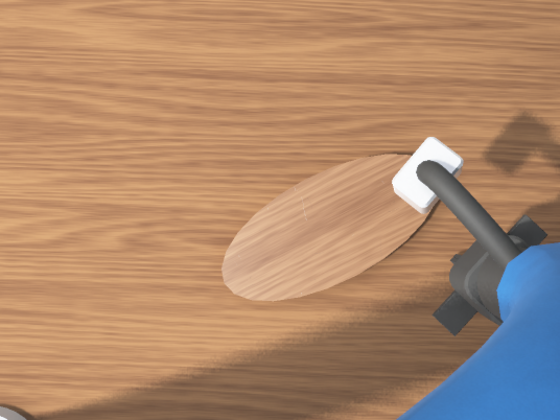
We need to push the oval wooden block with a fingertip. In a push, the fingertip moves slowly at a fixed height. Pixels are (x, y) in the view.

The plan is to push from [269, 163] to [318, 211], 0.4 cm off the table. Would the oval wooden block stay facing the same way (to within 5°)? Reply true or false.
true
